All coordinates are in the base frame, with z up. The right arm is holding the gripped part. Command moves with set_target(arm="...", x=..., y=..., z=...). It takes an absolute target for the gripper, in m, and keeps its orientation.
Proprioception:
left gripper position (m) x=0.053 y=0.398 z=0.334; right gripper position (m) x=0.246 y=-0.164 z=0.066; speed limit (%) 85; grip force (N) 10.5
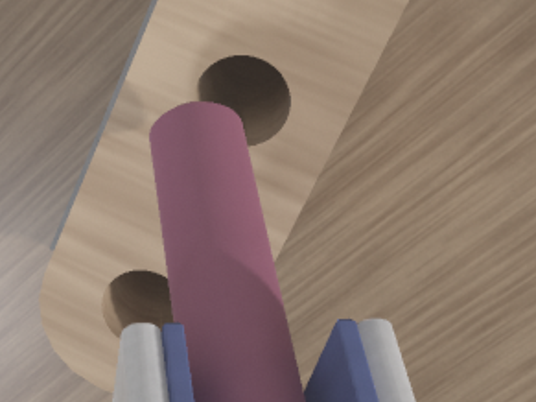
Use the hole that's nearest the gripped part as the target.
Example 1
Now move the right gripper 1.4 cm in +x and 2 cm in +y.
set_target(arm="right", x=0.260, y=-0.144, z=0.066)
